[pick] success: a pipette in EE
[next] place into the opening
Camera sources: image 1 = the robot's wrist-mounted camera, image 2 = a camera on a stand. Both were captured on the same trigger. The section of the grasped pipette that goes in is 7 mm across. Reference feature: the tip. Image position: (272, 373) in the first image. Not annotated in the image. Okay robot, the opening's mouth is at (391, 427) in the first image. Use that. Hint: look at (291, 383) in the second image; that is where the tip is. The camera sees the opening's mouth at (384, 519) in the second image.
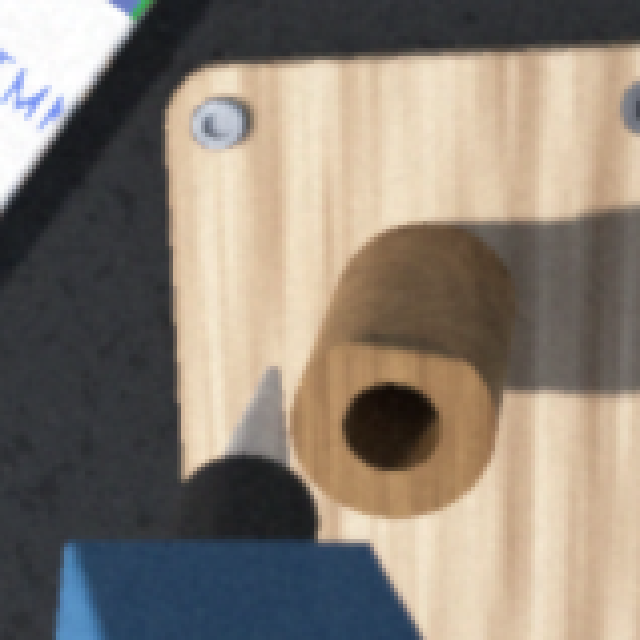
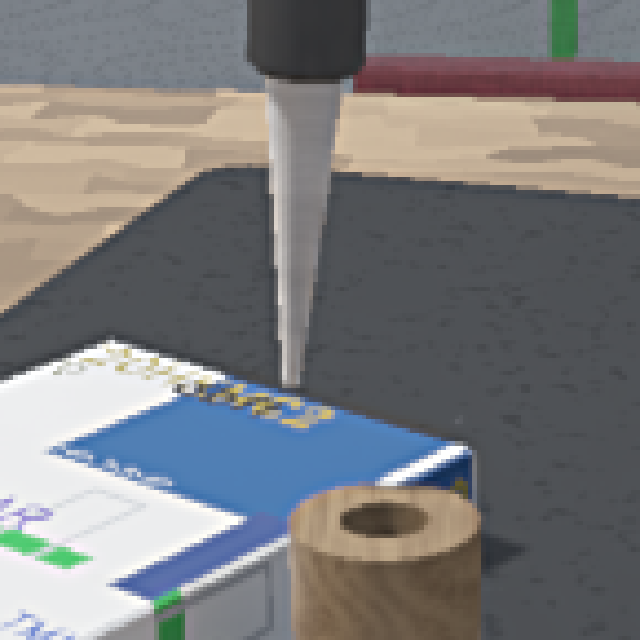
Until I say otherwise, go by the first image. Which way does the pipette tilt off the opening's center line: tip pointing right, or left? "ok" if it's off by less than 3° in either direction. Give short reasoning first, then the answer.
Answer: Tip at (272, 373)
30 mm back along its center line: (245, 518)
If it were straight, that would be at (213, 514)
The difference has a component of 31.1 px right
At about 14.13 px/mm, that's 31.1 / 14.13 = 2.2 mm
Its tail end leans asin(2.2 / 30) = 4° that way, so its tip points left
=> left

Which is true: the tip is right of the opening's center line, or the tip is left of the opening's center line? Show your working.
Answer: Tip at (272, 373), opening at (391, 427)
Gap along the axis ≈ 10.0 mm
Pushed straight in, it lands at (288, 334)
Its miss has a component of 127.6 px left
Scale that way ≈ 11.8 px/mm
Offset = 127.6 / 11.8 = 10.8 mm
=> left

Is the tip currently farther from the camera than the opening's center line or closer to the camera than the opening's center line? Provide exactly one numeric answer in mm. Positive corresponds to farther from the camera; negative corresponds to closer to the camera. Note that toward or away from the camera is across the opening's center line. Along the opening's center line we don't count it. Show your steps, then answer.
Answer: The first image: tip at (272, 373), opening at (391, 427)
The second image: tip at (291, 383), opening at (384, 519)
Let g be the gap along the axis, d the offset away from the first image's camera, and s the offset to the right in the first image
s ≈ -10.8 mm
In the first image it looks -2.0 mm out along the axis: 0.37 g + 0.93 d + 0.06 s = -2.0
In the second image it looks 12.7 mm out along the axis: 0.91 g - 0.38 d - 0.14 s = 12.7
Solving: g = 10.0 mm, d = -5.4 mm
=> -5.4
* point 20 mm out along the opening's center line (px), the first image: (367, 517)
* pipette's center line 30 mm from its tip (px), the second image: (305, 64)
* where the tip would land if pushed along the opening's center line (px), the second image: (295, 483)

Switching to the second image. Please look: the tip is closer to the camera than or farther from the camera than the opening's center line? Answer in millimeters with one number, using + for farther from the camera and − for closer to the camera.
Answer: 9.0
